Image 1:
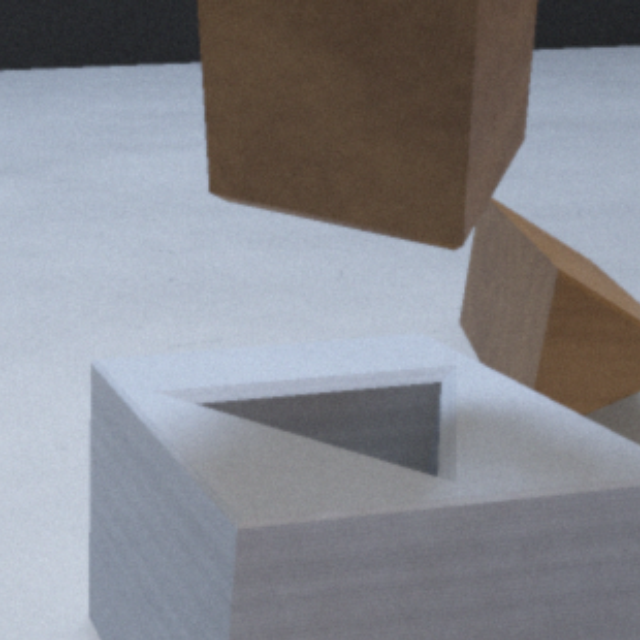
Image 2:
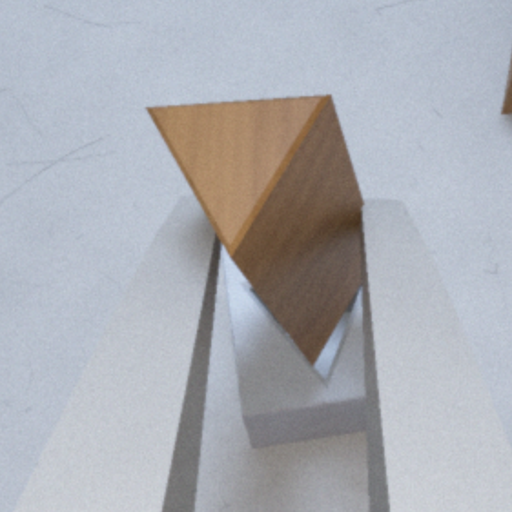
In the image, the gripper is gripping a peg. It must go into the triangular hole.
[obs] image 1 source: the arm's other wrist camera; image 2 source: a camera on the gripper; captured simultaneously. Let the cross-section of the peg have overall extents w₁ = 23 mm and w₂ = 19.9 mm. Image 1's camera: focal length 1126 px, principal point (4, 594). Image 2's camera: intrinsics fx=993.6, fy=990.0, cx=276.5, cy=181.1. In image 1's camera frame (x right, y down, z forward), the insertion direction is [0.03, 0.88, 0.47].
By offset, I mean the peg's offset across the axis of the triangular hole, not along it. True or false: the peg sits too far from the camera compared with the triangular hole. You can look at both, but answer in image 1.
False
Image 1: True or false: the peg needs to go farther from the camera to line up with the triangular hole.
True
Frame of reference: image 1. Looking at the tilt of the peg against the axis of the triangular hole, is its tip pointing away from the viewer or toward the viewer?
away
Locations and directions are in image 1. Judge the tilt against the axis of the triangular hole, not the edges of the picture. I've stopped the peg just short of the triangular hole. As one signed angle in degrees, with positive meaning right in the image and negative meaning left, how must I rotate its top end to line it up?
6°
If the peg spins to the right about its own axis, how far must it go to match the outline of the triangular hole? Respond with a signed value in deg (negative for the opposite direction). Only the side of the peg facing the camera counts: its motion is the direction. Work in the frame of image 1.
+10
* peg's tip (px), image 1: (393, 198)
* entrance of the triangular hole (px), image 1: (349, 407)
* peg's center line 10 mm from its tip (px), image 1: (397, 40)
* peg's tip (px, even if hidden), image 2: (313, 292)
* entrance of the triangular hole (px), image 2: (313, 309)
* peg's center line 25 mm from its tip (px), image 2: (288, 247)
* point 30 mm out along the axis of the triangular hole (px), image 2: (310, 246)
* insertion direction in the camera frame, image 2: [0.05, 0.46, 0.89]
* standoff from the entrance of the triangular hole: 15.9 mm
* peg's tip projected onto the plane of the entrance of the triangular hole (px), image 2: (315, 322)
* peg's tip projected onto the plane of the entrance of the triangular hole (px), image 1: (364, 418)
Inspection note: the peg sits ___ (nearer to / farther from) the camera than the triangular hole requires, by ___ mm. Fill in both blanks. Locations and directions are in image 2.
Nearer to, 2.6 mm
